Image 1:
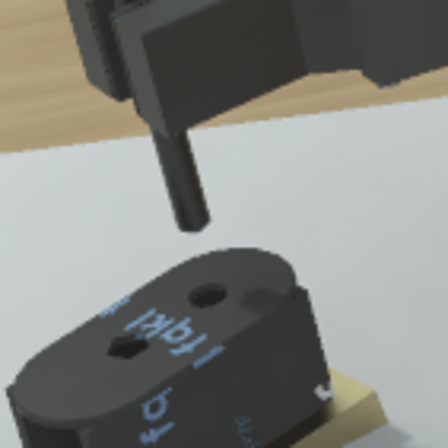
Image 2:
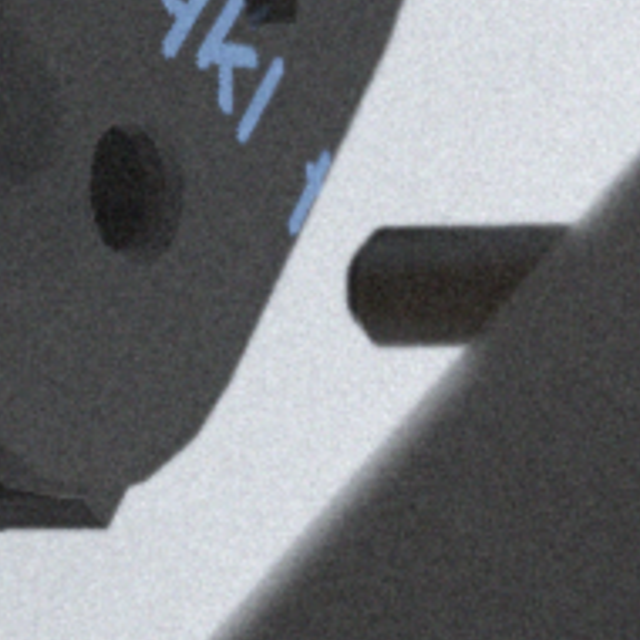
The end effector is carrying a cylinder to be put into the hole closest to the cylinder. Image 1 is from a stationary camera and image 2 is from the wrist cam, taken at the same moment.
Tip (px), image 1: (195, 227)
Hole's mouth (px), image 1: (208, 294)
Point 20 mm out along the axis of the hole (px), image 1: (183, 203)
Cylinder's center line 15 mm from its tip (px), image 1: (176, 158)
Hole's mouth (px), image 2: (139, 188)
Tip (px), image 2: (364, 287)
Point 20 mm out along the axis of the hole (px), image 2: (523, 181)
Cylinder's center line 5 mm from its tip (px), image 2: (460, 285)
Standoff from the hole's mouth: 11 mm
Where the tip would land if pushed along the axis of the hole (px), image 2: (145, 290)
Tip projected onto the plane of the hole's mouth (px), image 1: (209, 278)
